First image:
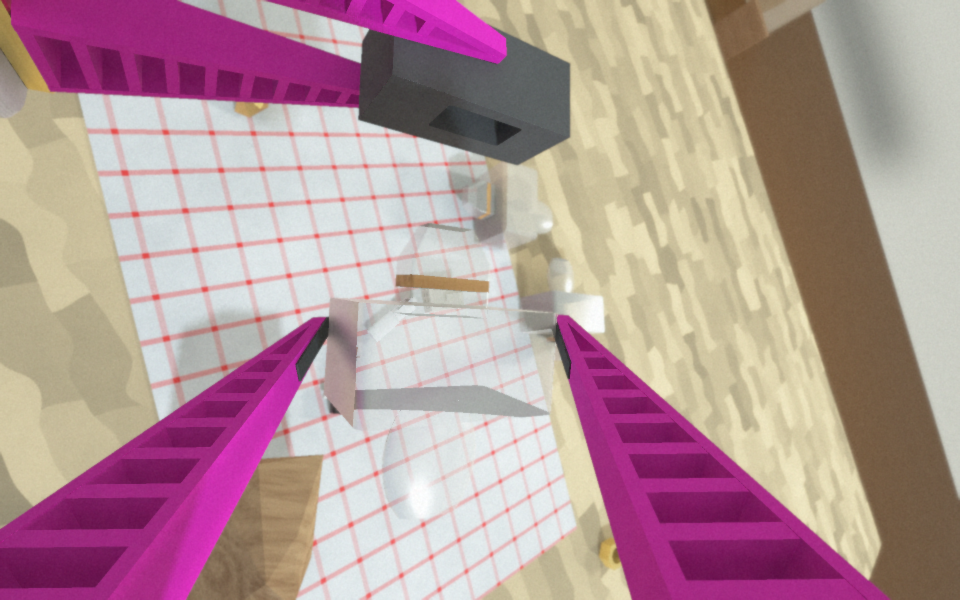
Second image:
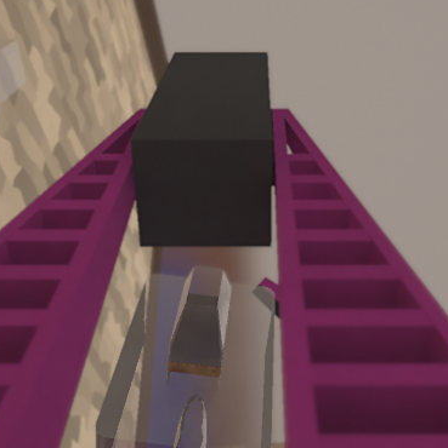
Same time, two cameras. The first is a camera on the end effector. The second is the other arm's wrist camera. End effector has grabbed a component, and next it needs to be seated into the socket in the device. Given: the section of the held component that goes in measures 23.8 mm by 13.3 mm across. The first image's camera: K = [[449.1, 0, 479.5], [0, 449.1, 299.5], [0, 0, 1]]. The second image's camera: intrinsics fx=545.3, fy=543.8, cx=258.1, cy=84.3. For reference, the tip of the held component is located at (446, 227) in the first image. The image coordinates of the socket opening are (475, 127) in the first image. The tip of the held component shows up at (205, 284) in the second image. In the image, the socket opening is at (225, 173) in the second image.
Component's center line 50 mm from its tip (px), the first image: (434, 402)
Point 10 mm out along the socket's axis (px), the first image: (474, 160)
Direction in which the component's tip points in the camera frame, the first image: [0.07, -1.00, 0.00]
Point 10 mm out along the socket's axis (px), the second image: (226, 208)
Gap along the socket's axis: 2.92 cm
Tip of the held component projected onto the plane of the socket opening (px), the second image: (201, 185)
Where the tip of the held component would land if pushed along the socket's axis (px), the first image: (449, 129)
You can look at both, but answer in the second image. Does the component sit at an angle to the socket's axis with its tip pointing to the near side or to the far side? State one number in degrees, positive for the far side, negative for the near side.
-1
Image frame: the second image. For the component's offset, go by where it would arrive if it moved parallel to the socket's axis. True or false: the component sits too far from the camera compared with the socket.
False
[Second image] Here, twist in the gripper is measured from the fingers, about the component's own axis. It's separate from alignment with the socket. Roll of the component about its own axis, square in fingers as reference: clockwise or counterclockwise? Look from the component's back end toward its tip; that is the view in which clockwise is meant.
Clockwise
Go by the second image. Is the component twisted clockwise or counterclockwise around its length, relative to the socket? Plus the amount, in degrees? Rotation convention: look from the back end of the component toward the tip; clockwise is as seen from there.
Counterclockwise, 3 deg
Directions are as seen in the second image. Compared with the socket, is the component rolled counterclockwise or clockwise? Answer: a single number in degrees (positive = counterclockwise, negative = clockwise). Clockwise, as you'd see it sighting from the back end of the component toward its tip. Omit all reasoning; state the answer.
3
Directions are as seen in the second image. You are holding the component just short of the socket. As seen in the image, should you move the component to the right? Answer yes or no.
Yes
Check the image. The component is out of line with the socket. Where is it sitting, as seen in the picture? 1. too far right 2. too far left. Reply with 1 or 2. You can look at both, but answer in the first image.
2
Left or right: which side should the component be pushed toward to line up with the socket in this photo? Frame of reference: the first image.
right
